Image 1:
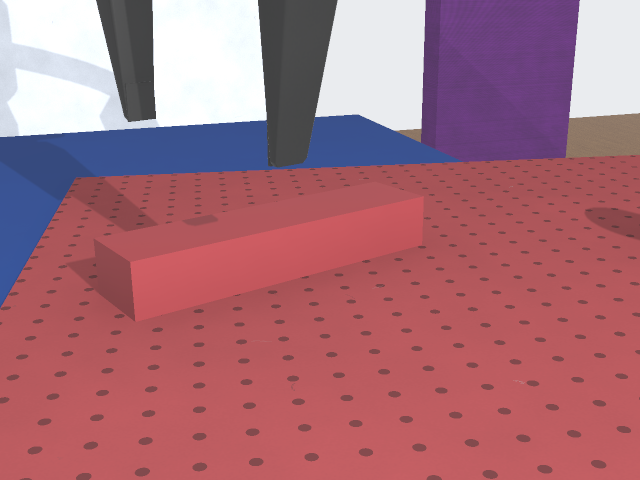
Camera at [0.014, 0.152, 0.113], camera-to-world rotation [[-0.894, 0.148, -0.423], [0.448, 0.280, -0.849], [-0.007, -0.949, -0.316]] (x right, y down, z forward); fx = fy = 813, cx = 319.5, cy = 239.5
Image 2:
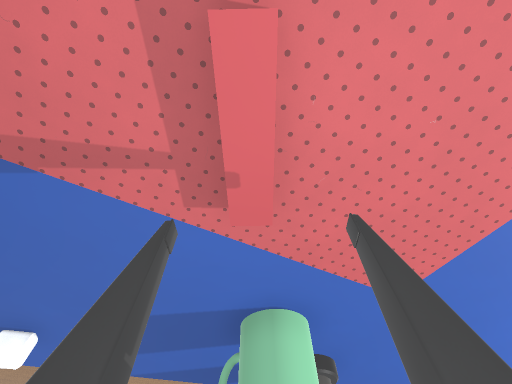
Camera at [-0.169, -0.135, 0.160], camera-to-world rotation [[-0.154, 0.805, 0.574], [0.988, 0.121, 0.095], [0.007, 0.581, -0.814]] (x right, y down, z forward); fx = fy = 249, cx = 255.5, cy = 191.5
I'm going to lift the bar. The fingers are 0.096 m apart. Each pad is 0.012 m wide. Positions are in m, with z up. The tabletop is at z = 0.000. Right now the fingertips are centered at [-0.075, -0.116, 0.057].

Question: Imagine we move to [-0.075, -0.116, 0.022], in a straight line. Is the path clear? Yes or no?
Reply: Yes

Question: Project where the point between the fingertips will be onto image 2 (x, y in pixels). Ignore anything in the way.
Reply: [259, 188]

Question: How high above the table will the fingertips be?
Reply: 0.022 m

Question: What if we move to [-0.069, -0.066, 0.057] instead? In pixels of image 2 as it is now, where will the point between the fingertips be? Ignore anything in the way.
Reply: [343, 240]

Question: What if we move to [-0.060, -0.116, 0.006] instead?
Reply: [256, 192]

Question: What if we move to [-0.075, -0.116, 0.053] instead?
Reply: [261, 219]

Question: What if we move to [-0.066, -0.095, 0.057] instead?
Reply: [294, 238]
